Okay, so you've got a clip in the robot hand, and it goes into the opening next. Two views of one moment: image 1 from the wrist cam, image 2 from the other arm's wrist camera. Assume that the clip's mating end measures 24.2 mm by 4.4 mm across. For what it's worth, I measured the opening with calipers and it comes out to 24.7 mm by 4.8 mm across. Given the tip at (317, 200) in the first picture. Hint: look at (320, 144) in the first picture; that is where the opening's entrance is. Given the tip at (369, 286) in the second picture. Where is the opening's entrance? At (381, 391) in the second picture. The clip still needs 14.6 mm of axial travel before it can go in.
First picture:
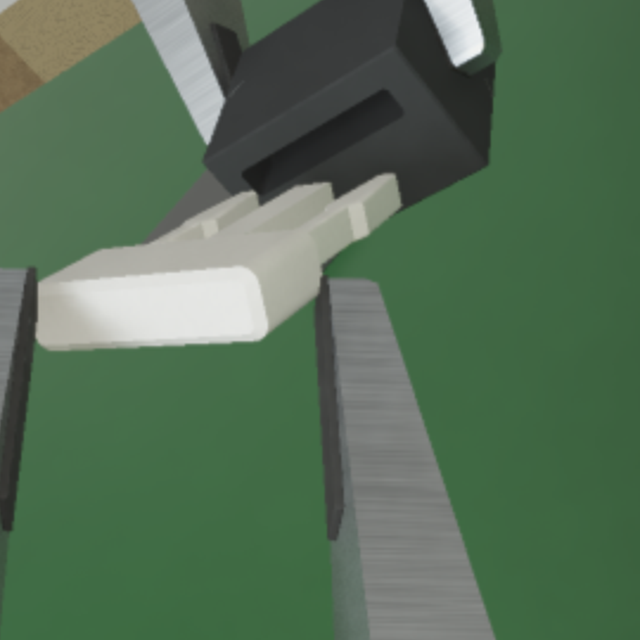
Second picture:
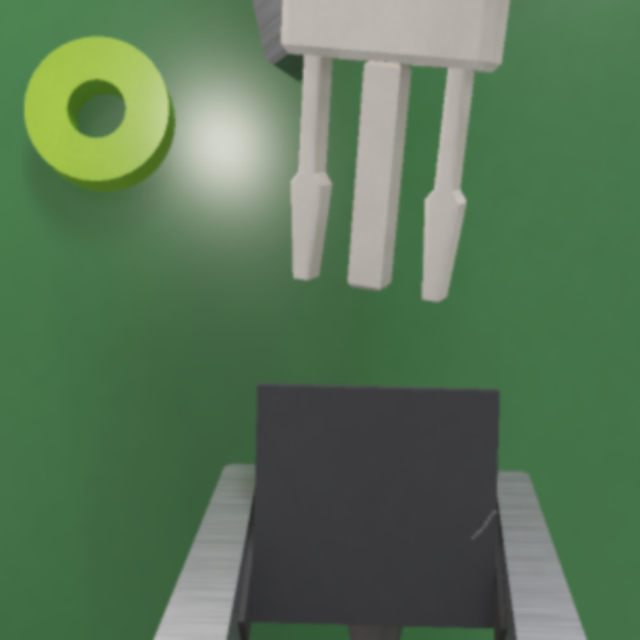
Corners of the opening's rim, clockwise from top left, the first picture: (238, 173), (385, 86), (407, 114), (260, 197)
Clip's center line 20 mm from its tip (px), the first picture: (243, 246)
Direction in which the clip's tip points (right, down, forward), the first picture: [0.51, -0.33, 0.80]
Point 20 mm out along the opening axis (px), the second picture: (385, 248)
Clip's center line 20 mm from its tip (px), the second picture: (382, 133)
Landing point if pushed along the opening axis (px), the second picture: (366, 390)
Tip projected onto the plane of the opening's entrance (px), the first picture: (332, 137)
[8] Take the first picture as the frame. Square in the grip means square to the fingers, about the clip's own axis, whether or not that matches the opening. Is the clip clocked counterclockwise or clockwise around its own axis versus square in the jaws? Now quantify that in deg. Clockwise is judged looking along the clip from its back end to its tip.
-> Counterclockwise, 17 deg
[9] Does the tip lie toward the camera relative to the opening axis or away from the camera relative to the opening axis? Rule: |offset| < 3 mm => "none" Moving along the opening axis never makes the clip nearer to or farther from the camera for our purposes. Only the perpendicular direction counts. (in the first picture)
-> none
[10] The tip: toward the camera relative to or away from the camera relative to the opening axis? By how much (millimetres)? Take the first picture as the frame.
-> Toward, 2 mm
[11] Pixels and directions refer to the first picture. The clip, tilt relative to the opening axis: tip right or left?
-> Right
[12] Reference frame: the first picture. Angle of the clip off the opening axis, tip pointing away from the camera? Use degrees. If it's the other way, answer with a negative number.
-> 14
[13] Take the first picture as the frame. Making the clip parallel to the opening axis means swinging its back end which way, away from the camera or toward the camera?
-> Away
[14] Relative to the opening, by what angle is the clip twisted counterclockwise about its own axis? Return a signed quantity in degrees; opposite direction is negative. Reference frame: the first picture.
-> -19
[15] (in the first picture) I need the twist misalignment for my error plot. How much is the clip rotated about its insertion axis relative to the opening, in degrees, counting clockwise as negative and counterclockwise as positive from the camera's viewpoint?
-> -19°
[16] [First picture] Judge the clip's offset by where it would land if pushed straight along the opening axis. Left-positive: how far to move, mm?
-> 1 mm
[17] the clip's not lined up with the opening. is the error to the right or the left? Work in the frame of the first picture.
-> to the right
